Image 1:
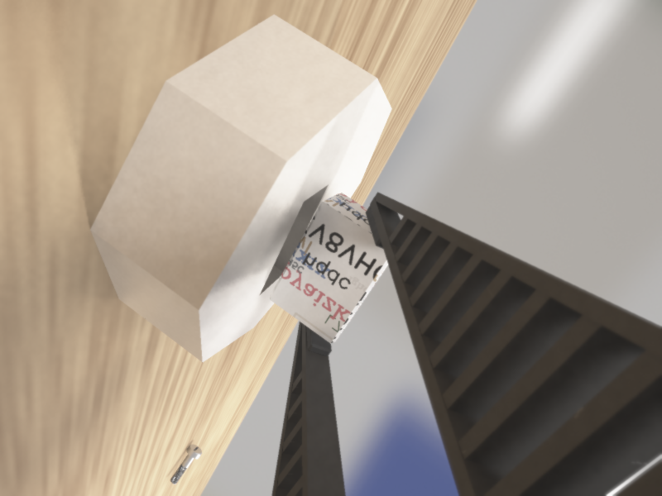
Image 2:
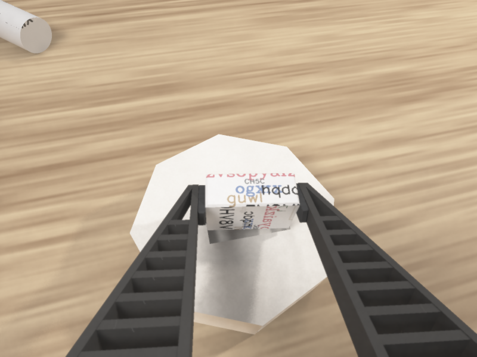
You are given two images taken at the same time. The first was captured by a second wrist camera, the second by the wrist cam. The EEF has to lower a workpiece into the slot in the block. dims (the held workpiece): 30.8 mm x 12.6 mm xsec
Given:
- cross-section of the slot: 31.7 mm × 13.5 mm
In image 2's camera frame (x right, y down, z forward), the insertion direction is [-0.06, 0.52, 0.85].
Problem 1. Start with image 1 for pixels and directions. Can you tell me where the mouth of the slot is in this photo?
[292, 241]

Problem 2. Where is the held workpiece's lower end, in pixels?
[303, 245]

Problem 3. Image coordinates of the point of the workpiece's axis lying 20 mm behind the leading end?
[367, 289]

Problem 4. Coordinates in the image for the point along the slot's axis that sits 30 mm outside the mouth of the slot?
[391, 309]

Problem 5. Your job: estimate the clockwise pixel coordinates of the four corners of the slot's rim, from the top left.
[303, 201], [328, 184], [284, 272], [259, 295]

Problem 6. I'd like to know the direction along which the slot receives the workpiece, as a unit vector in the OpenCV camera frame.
[-0.82, -0.56, 0.13]

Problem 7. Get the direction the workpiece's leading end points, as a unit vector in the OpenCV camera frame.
[-0.82, -0.56, 0.13]

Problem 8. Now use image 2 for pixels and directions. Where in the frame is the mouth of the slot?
[247, 220]

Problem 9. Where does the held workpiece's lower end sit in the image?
[246, 214]

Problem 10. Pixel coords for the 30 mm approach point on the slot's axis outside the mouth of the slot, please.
[255, 181]

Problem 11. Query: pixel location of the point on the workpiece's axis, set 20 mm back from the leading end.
[251, 189]

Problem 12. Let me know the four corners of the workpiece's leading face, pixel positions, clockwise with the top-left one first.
[208, 202], [282, 201], [286, 227], [208, 229]

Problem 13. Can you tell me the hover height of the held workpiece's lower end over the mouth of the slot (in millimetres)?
2.5 mm

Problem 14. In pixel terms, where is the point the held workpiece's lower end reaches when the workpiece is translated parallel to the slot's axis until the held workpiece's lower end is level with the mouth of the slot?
[246, 217]

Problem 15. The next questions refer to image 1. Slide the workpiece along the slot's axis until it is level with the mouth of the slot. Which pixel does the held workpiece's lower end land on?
[295, 239]

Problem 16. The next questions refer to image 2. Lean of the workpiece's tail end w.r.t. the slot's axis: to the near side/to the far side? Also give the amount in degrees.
0 degrees

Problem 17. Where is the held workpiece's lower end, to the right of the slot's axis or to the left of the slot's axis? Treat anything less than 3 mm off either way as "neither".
neither

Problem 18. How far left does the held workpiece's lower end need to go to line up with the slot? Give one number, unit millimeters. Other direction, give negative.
-0.5

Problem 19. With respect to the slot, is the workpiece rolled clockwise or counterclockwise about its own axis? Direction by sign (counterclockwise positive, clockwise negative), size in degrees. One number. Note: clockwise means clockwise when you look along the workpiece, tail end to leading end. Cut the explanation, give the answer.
-9

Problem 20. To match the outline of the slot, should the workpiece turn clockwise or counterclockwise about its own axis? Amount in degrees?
Counterclockwise, 9 degrees

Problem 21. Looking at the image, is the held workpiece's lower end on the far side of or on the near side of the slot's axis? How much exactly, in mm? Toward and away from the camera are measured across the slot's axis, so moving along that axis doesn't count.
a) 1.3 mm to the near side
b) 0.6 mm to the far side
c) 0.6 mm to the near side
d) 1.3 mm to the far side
d

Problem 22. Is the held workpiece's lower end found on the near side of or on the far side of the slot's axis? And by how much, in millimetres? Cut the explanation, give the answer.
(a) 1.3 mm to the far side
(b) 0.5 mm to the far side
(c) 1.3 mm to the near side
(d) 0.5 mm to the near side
a
